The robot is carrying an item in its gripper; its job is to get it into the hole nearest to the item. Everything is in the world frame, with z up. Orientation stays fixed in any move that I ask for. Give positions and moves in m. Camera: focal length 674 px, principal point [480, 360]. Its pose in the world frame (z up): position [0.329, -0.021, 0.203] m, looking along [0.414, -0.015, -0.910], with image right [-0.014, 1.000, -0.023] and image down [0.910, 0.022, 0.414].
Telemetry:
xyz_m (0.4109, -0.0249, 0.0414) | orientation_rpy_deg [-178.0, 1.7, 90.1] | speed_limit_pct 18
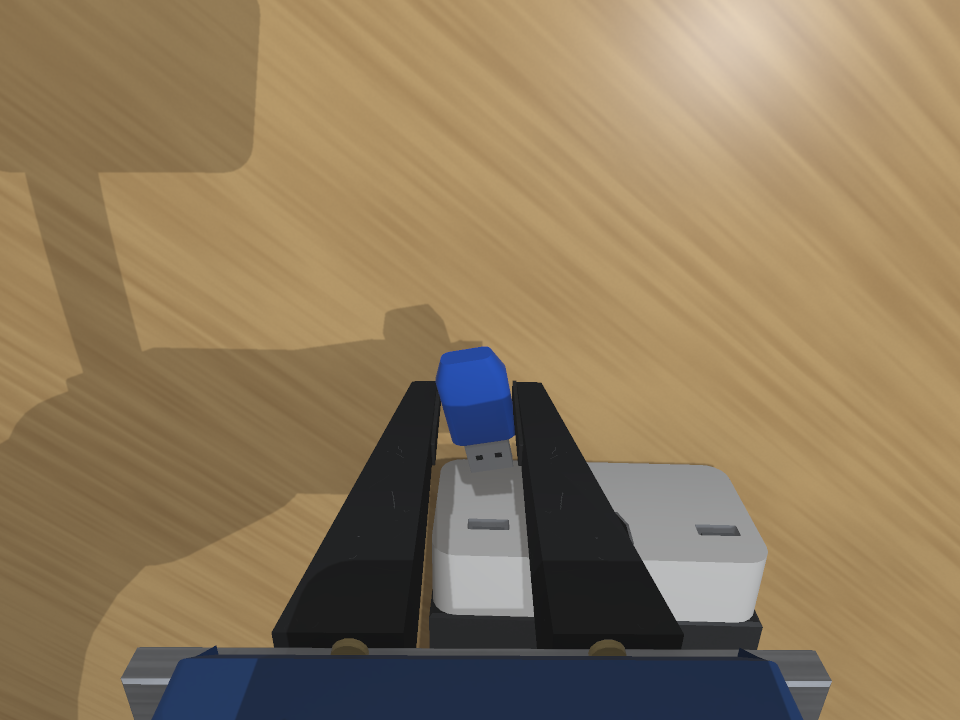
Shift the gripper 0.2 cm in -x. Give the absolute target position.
(0.4089, -0.0249, 0.0414)
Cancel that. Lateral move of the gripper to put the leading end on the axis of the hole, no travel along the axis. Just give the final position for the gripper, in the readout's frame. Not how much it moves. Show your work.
Now at (0.4109, -0.0249, 0.0414)
Move by (0.0000, -0.0006, -0.0044)
x: 0.4109 + 0.0000 = 0.4109
y: -0.0249 - 0.0006 = -0.0255
z: 0.0414 - 0.0044 = 0.0370
Answer: (0.4109, -0.0255, 0.0370)
